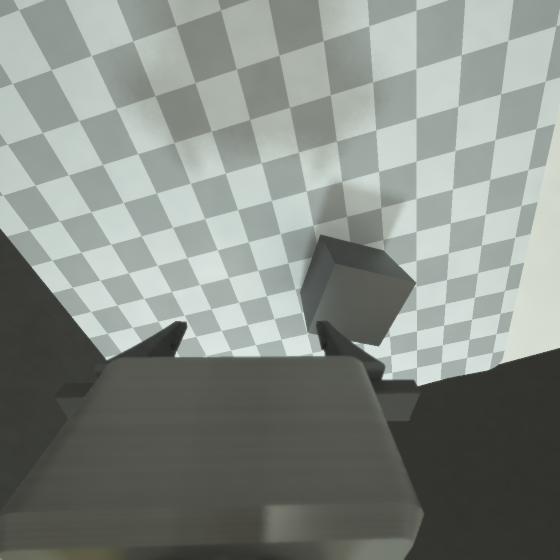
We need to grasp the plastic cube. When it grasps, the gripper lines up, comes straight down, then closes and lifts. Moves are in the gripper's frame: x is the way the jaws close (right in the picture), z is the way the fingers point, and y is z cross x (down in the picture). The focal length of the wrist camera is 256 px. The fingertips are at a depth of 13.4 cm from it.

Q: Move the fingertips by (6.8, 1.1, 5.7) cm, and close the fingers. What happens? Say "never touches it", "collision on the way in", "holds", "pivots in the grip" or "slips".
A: holds

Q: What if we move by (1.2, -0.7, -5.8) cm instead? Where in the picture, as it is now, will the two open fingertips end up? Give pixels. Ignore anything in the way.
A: (167, 423) and (382, 420)

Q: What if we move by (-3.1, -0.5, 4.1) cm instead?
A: (155, 277) and (259, 278)
